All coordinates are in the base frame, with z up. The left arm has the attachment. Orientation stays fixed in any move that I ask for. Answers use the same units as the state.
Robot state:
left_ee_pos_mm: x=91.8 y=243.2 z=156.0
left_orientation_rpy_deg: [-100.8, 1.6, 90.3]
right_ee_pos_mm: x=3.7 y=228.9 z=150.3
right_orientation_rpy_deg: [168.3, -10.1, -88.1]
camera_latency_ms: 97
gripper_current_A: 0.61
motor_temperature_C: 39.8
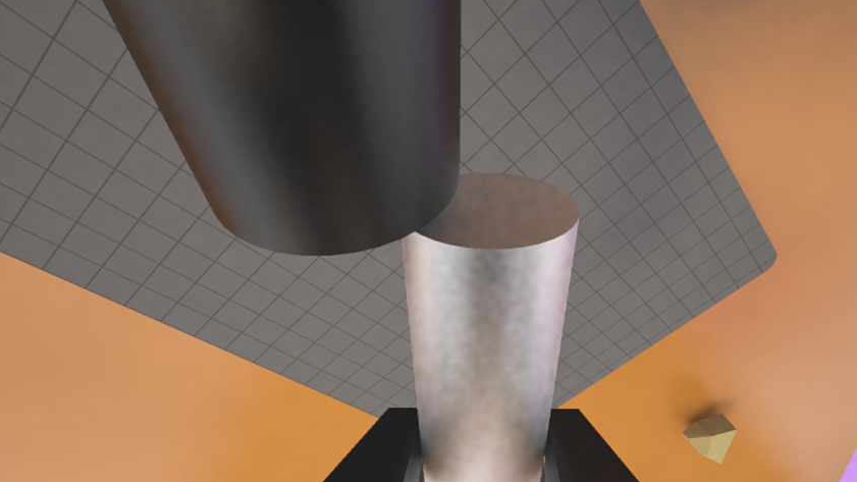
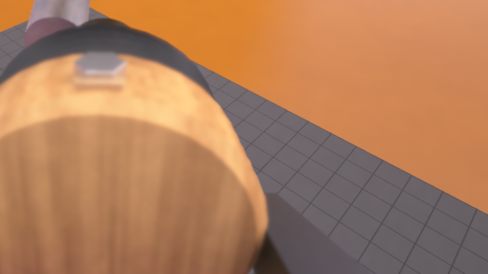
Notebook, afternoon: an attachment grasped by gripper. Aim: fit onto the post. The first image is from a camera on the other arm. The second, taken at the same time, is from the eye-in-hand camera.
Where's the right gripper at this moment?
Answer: x=3.7 y=228.9 z=150.3
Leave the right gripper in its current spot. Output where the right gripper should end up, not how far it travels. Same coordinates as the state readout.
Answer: x=3.7 y=228.9 z=150.3
